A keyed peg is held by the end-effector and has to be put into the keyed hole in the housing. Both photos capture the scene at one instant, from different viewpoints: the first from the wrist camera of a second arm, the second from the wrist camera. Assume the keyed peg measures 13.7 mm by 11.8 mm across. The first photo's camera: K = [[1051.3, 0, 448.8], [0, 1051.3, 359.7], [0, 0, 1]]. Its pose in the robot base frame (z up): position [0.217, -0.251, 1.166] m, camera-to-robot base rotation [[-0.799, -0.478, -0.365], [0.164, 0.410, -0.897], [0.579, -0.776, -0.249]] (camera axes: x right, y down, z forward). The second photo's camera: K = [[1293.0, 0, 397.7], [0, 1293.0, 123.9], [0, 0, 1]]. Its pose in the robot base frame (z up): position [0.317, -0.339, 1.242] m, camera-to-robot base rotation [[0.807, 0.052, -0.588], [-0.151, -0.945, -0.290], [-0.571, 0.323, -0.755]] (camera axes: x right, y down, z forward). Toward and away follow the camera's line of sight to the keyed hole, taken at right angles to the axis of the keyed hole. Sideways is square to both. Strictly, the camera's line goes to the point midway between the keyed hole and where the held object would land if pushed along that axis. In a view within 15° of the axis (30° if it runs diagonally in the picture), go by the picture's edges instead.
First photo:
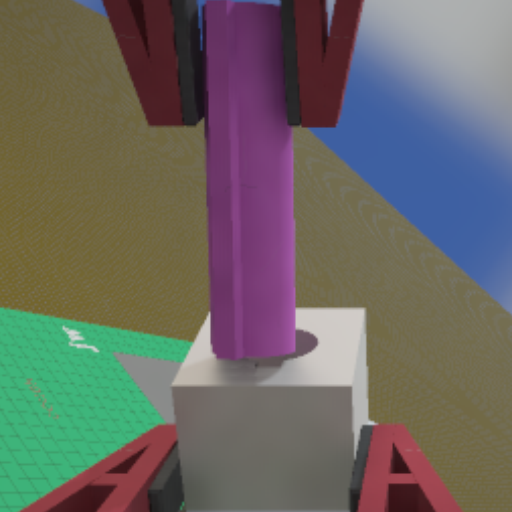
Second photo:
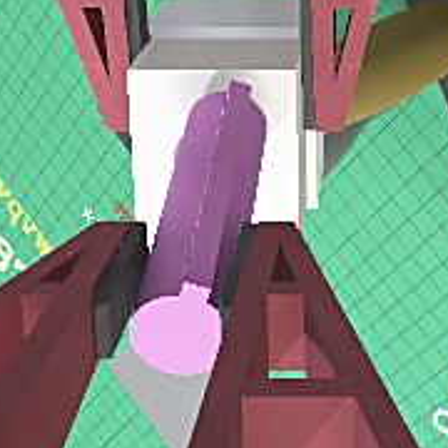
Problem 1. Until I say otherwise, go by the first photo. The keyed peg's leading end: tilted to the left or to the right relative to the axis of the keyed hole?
left
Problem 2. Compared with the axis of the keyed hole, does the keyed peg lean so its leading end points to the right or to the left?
left
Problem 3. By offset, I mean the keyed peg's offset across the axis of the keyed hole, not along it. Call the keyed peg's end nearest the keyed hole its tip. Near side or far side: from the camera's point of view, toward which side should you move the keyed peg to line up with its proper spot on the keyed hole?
Far side
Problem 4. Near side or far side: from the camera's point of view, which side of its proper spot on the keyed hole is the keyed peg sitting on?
Near side
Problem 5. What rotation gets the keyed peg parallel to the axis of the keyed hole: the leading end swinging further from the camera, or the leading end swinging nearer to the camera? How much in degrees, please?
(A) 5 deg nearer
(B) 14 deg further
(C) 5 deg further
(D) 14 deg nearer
B
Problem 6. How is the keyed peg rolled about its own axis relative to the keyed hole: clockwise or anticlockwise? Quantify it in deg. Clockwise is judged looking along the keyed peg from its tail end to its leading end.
19 deg clockwise
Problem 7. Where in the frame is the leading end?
(253, 350)
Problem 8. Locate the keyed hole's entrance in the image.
(276, 343)
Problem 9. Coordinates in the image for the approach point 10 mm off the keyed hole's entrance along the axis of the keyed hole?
(271, 280)
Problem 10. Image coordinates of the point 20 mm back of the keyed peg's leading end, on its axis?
(250, 208)
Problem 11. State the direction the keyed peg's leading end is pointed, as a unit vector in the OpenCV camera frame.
[-0.01, 0.98, 0.18]
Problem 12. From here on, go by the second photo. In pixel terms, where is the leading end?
(227, 126)
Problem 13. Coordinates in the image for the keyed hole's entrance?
(215, 161)
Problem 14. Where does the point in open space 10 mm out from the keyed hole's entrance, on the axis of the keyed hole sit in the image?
(206, 184)
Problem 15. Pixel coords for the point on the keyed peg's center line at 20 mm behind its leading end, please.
(209, 204)
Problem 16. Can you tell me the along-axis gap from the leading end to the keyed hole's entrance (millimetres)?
1.6
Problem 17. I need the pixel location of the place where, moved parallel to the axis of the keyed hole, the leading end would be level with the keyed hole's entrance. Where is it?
(228, 123)
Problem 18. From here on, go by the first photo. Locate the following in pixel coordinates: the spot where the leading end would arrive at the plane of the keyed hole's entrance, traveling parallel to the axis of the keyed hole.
(254, 360)
